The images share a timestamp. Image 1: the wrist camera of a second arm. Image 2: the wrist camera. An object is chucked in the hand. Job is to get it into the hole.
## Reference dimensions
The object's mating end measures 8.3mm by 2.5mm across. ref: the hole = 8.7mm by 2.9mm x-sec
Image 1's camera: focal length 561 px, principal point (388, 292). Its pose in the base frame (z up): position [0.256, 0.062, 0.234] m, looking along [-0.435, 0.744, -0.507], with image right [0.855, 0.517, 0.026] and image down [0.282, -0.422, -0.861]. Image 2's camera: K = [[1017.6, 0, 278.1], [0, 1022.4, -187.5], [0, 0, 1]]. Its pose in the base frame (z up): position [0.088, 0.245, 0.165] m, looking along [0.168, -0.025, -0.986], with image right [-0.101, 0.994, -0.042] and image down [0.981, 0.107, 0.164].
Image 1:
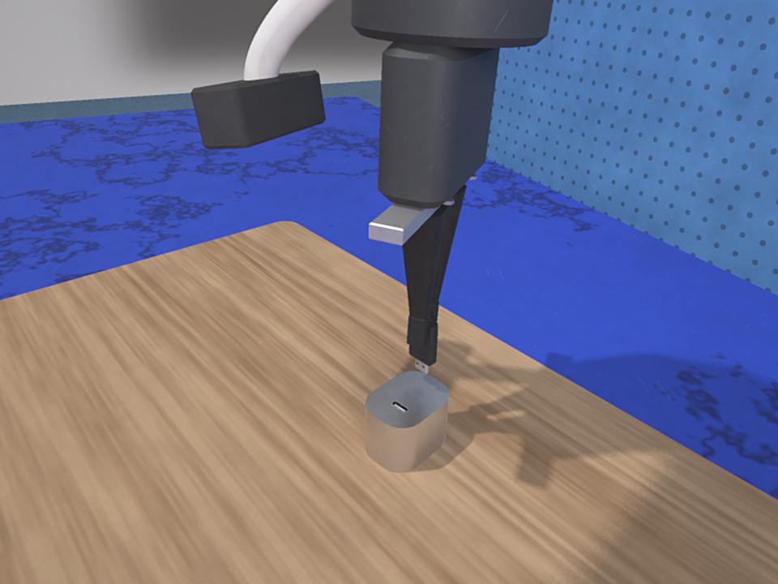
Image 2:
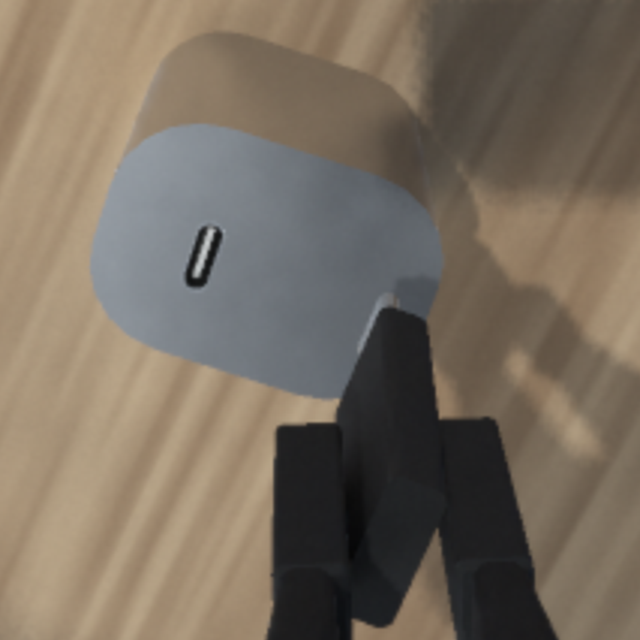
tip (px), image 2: (378, 324)
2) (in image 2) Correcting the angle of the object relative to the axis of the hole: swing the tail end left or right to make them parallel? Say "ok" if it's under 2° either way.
ok
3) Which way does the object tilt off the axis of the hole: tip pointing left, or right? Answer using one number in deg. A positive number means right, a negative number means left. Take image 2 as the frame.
1
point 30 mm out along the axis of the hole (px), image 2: (164, 453)
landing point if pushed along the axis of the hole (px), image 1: (420, 382)
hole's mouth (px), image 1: (399, 406)
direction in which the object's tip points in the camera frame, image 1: [0.00, 0.85, 0.52]
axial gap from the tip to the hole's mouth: 8.4 mm
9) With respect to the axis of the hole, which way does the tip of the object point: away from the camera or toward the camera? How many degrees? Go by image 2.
away, 1°
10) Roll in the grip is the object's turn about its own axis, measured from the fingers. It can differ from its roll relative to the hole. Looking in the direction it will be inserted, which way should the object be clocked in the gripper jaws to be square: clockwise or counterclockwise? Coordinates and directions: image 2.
Counterclockwise
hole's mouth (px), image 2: (203, 256)
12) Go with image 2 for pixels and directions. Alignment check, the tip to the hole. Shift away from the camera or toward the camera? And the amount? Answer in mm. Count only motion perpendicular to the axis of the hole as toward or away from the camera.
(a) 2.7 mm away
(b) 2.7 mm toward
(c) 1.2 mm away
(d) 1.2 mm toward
d
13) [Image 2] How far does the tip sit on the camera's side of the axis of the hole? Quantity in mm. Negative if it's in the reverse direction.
-1.2
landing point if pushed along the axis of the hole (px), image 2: (375, 277)
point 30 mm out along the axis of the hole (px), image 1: (402, 355)
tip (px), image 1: (421, 369)
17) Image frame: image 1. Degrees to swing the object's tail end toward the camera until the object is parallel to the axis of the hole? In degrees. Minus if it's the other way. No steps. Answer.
-1
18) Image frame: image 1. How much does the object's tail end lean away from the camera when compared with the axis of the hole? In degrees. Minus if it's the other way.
-1
